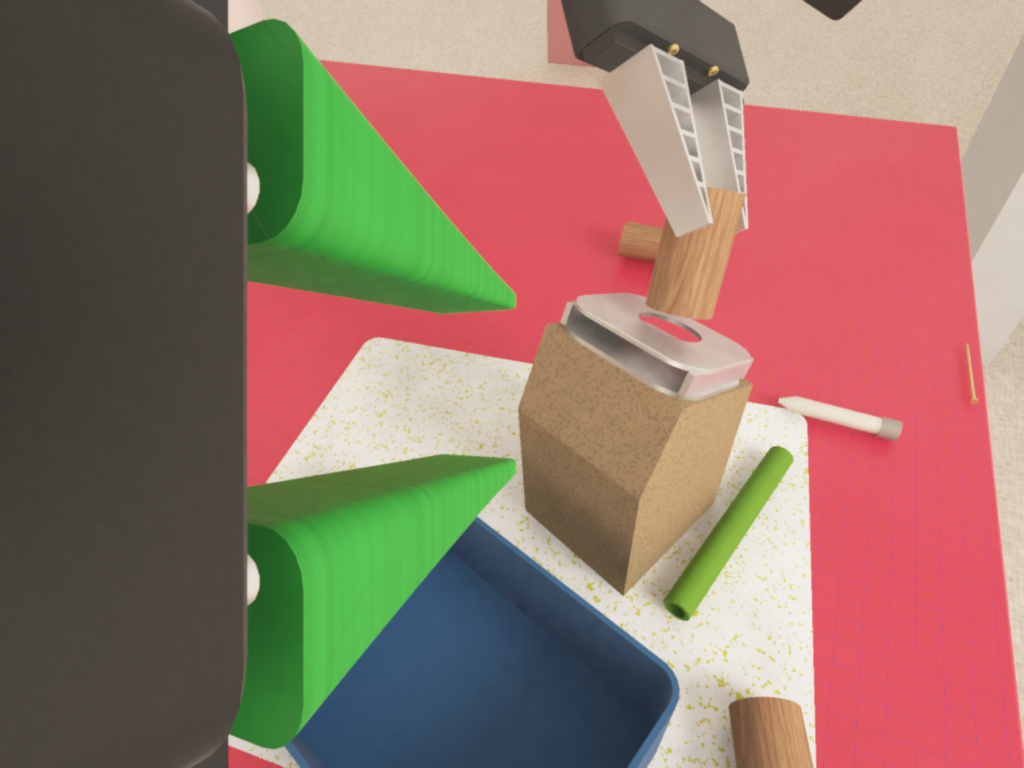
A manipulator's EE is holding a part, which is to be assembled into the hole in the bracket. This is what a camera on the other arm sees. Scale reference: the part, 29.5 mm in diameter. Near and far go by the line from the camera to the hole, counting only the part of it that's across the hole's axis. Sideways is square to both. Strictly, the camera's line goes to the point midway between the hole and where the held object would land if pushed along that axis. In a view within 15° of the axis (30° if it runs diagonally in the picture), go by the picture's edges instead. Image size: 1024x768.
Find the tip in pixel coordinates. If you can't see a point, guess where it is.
(678, 310)
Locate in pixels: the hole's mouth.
(670, 326)
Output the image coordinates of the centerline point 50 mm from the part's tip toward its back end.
(708, 194)
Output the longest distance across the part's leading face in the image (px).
68 px
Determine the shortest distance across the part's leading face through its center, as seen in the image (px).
12 px
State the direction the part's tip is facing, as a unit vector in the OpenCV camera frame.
[-0.16, 0.93, 0.34]
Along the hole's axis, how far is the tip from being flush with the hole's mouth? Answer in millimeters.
8.3 mm
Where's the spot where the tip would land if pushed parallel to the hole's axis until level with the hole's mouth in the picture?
(671, 326)
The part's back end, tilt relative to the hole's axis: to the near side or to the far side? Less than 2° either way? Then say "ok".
Far side
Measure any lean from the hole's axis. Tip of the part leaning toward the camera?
Yes
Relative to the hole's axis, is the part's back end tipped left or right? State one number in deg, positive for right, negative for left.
-9
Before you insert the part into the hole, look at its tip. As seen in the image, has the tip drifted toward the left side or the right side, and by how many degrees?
The right side, 9 degrees
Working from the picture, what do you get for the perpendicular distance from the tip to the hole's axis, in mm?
1.0 mm
